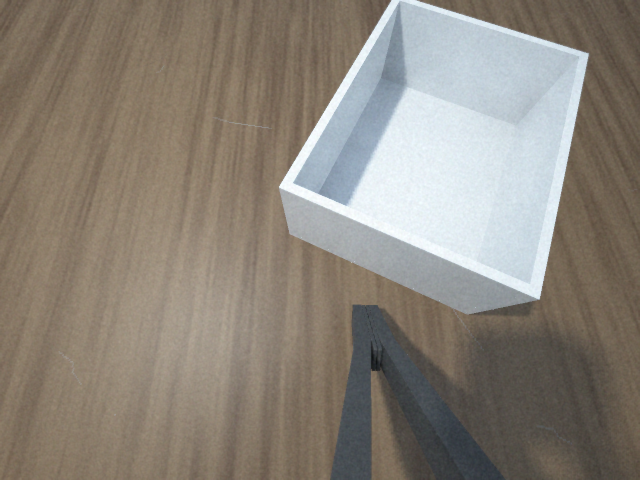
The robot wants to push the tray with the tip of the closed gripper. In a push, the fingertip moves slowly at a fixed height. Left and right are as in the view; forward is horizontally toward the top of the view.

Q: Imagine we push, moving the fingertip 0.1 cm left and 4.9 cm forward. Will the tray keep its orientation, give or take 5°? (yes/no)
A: no

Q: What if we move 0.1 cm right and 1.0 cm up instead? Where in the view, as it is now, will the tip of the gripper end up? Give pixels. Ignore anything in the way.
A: (369, 311)

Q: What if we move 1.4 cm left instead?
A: (334, 314)

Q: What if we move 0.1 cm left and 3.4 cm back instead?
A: (366, 393)
